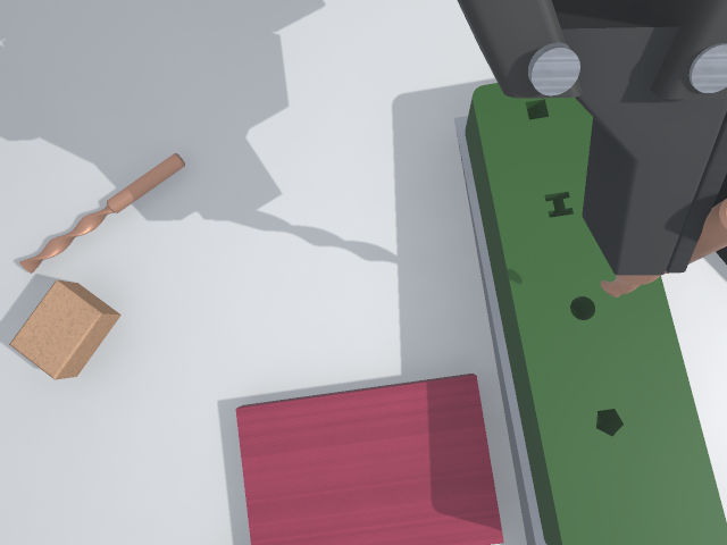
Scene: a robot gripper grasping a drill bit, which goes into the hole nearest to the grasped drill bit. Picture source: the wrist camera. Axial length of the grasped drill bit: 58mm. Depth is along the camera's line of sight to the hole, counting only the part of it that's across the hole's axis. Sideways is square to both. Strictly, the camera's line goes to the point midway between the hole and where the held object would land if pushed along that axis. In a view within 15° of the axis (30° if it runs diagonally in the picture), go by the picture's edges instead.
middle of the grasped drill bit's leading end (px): (610, 288)
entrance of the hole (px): (582, 308)
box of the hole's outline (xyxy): [570, 296, 595, 320]
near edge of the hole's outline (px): (572, 313)
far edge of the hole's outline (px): (593, 302)
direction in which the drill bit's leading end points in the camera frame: [0.17, 0.18, 0.97]
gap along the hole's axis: 15.2 mm
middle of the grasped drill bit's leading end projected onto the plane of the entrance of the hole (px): (587, 300)
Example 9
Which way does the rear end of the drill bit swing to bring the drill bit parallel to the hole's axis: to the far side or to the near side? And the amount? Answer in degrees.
far side, 6°
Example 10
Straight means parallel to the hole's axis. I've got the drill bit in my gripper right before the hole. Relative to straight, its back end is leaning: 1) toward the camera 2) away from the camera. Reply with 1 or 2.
1
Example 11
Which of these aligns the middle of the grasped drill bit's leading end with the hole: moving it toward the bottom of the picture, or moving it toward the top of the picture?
down
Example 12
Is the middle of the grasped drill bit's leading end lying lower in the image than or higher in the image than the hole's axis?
higher
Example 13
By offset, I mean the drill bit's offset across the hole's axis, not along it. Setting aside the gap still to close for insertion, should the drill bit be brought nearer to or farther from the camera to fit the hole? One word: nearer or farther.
nearer
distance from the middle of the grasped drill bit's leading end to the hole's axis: 2.2 mm
